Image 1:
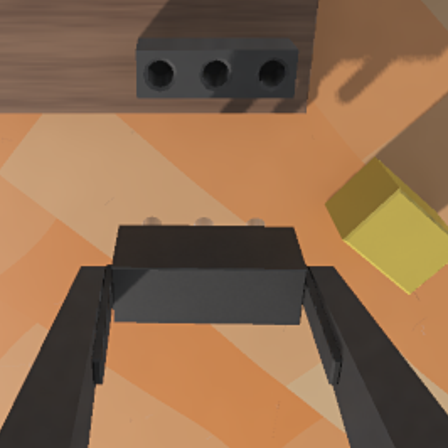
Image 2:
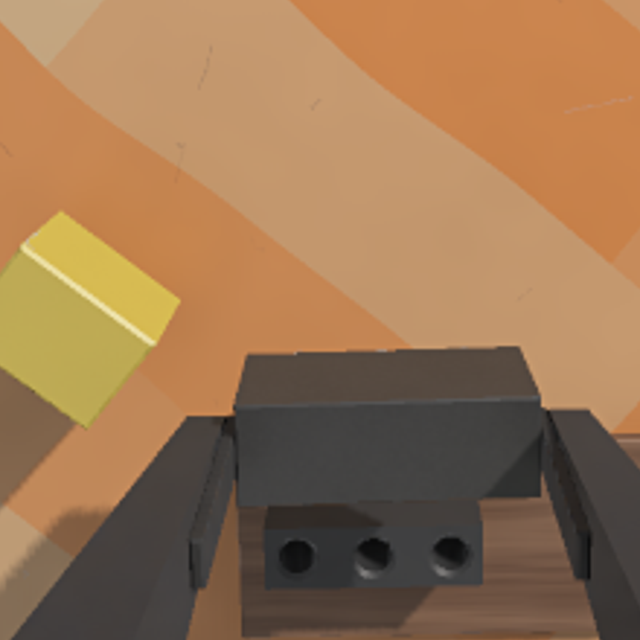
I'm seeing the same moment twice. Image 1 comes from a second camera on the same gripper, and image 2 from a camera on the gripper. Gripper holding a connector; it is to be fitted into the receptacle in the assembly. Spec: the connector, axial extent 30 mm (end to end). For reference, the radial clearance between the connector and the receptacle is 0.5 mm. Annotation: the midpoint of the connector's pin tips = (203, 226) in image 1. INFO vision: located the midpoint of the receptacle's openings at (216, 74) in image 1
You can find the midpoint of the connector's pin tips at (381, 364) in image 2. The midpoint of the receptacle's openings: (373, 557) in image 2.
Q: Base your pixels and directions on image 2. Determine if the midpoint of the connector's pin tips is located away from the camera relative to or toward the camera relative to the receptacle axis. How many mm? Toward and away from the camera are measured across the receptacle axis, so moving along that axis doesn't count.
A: Toward, 33.7 mm
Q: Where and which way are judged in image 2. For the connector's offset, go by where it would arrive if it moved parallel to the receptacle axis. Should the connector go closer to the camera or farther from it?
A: Farther
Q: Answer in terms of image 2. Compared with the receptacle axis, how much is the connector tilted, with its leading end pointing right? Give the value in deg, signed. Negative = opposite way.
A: -1.4
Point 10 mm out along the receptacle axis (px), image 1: (219, 87)
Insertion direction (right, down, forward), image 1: [0.00, -0.50, 0.87]
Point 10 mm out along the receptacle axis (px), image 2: (373, 594)
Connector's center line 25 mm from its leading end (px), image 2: (387, 436)
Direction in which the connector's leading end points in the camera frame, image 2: [-0.03, -0.14, 0.99]
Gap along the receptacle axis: 5.1 mm
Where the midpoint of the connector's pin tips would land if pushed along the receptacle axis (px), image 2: (381, 351)
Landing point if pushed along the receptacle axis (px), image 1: (202, 216)
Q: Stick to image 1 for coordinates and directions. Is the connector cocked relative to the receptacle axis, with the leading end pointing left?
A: No
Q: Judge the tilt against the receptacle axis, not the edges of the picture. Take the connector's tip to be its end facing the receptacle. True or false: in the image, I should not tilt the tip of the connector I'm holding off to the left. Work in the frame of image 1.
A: False
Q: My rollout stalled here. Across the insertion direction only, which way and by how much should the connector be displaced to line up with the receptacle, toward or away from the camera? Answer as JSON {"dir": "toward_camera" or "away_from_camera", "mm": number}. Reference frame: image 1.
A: {"dir": "toward_camera", "mm": 32.7}
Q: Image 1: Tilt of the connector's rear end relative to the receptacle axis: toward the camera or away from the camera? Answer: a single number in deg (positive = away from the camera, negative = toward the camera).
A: +0.5
